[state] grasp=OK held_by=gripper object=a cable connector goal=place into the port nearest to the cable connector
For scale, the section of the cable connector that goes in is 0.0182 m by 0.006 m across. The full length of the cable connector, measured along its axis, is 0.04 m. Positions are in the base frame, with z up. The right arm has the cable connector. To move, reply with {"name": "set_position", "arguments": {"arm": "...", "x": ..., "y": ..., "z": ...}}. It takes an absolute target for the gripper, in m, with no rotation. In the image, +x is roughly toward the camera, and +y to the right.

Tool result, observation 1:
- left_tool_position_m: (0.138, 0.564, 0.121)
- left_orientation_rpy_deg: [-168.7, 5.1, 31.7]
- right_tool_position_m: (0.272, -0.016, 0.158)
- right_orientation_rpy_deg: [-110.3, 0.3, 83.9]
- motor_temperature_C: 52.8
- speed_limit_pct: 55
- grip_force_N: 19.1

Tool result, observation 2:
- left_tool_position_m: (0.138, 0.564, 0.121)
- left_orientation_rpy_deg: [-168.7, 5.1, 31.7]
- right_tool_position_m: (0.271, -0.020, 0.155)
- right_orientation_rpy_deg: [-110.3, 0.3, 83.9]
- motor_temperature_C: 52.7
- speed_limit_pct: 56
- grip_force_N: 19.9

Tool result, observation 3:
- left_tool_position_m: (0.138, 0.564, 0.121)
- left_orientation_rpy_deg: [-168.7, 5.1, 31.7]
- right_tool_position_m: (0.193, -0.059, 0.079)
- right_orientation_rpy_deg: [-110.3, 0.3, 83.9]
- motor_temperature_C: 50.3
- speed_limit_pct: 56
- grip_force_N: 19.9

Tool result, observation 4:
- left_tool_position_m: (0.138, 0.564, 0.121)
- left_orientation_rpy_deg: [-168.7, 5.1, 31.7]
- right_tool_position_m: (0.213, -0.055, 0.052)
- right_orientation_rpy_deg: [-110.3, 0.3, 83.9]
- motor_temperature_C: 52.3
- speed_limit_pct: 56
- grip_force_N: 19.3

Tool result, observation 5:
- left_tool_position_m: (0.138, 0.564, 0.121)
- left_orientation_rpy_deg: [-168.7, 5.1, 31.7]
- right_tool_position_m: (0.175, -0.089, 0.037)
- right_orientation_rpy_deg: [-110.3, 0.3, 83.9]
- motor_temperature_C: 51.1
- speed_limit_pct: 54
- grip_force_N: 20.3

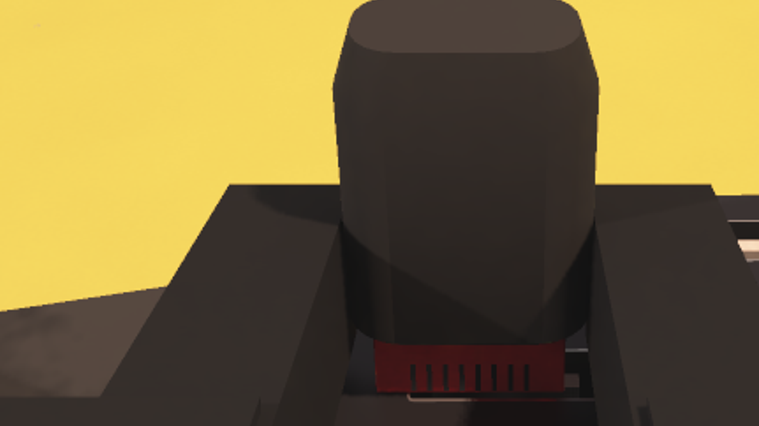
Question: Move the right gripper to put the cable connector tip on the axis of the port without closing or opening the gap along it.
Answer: {"name": "set_position", "arguments": {"arm": "right", "x": 0.176, "y": -0.086, "z": 0.037}}

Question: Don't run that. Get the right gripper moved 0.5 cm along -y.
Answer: {"name": "set_position", "arguments": {"arm": "right", "x": 0.175, "y": -0.094, "z": 0.037}}
